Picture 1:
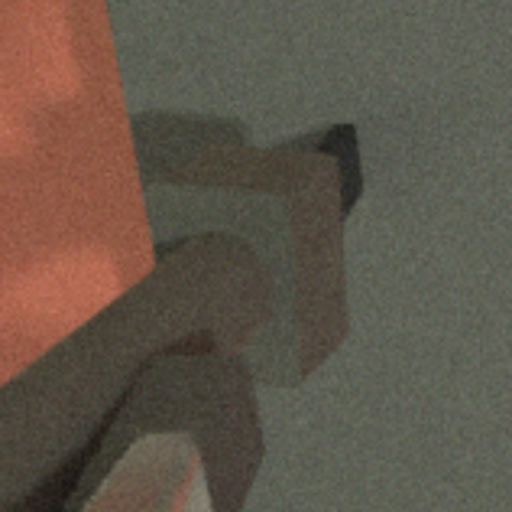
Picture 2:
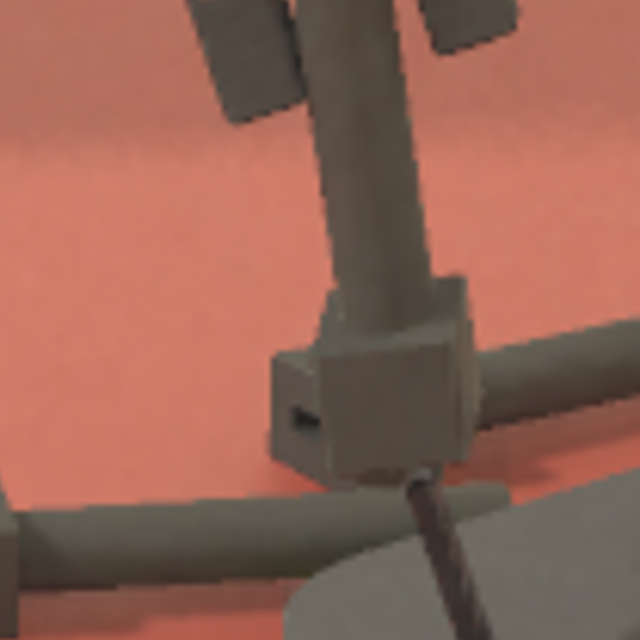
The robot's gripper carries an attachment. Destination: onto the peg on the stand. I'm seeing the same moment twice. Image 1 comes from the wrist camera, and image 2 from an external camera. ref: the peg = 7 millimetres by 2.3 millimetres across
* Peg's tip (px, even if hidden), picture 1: [294, 242]
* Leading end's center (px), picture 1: [279, 242]
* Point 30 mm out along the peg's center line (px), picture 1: [201, 387]
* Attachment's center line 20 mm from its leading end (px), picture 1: [170, 334]
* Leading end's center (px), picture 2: [406, 435]
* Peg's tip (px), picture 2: [415, 467]
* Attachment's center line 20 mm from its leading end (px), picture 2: [372, 205]
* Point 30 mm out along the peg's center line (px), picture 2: [300, 137]
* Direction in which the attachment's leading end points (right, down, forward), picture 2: [0.19, 0.87, 0.45]
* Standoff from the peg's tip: 3 mm
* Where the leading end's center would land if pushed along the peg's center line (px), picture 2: [419, 471]
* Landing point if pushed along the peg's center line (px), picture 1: [288, 228]

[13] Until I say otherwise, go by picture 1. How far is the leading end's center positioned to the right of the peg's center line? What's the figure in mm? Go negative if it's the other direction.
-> 0

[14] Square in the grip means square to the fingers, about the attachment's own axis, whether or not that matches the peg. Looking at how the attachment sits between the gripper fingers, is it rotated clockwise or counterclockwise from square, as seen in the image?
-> Clockwise

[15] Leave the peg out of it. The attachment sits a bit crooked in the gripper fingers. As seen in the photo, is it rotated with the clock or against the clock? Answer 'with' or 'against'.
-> with

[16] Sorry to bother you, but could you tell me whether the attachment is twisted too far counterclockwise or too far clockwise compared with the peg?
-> Clockwise

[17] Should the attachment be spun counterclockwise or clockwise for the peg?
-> Counterclockwise

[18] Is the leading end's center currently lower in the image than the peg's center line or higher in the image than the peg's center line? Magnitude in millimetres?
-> Higher, 1 mm

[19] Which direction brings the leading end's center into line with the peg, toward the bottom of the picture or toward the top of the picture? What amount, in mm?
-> Down, 1 mm

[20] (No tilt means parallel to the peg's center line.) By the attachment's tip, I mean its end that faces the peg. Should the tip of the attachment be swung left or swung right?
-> It should be swung left.
